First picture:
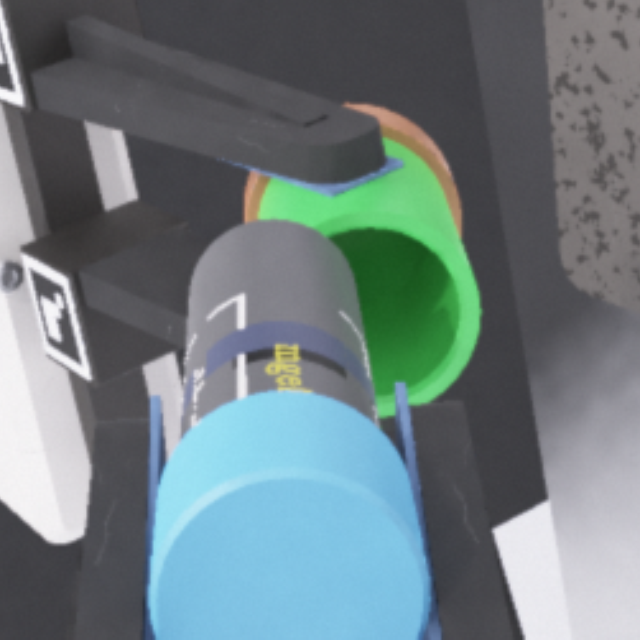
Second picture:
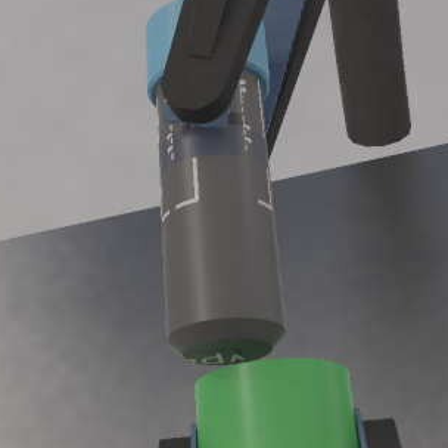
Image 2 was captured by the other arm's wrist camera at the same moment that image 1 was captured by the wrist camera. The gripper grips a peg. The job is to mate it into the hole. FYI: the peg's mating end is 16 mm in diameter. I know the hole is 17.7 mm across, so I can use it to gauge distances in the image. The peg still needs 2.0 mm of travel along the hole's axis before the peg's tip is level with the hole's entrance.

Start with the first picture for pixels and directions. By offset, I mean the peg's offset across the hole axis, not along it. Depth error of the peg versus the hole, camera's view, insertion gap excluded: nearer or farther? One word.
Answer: nearer

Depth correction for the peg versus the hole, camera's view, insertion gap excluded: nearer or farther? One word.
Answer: farther
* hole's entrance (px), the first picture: (370, 315)
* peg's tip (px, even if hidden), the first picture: (272, 289)
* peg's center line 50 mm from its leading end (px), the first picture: (288, 584)
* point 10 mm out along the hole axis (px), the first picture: (379, 360)
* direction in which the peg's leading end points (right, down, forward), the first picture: [0.00, -0.16, 0.99]
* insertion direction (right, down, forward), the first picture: [0.00, -0.16, 0.99]
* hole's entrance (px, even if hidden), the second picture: (271, 381)
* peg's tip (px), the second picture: (227, 352)
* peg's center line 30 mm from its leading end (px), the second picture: (213, 151)
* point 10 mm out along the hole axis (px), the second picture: (265, 311)
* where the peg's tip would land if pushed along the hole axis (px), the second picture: (228, 367)
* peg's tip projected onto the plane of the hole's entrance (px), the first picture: (272, 281)

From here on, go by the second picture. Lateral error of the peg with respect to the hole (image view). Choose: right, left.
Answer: Left
